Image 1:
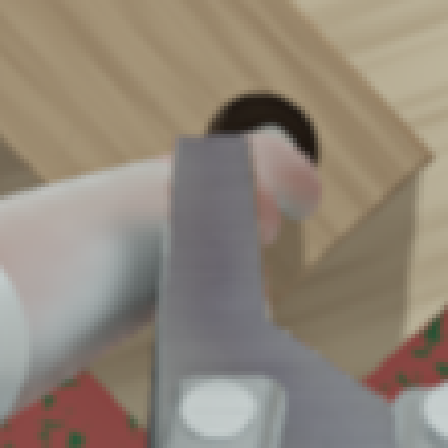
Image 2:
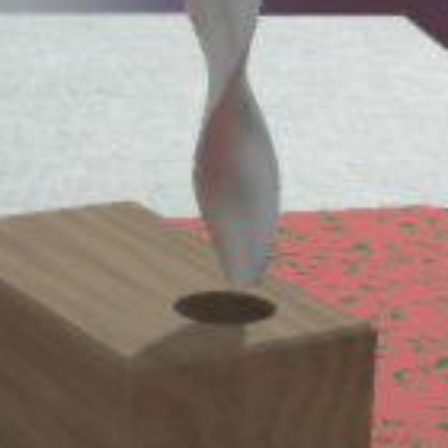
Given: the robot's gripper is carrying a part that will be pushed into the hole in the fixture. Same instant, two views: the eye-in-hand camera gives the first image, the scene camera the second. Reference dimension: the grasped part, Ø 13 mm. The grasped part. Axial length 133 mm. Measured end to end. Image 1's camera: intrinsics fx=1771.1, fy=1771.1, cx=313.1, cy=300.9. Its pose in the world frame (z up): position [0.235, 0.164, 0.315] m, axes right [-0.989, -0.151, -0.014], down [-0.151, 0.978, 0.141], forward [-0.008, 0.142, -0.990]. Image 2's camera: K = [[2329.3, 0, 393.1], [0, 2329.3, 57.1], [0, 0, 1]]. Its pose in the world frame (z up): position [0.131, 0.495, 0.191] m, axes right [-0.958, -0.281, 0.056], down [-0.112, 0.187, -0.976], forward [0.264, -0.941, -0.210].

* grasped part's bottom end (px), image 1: (284, 174)
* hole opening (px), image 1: (260, 150)
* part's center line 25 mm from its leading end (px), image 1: (250, 189)
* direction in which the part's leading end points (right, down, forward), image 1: [0.14, -0.14, 0.98]
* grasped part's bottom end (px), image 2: (244, 275)
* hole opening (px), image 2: (224, 307)
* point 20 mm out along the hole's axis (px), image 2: (230, 179)
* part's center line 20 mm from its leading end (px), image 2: (233, 145)
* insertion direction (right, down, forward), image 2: [-0.06, 0.98, 0.21]
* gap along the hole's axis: 6.2 mm
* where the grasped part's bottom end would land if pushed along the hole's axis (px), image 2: (242, 315)
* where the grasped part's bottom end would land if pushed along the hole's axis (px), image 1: (285, 171)
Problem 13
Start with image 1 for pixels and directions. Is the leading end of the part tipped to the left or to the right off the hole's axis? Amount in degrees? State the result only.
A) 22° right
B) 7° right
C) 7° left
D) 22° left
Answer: B
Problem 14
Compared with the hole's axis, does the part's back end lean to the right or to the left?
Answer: left
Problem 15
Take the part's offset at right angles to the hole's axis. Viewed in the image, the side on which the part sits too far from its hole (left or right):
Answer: Right
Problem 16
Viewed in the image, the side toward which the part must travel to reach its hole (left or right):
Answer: Left
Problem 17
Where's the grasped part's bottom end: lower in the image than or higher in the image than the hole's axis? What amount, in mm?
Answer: 2.7 mm lower
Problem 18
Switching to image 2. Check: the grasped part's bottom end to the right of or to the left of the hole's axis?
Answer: right
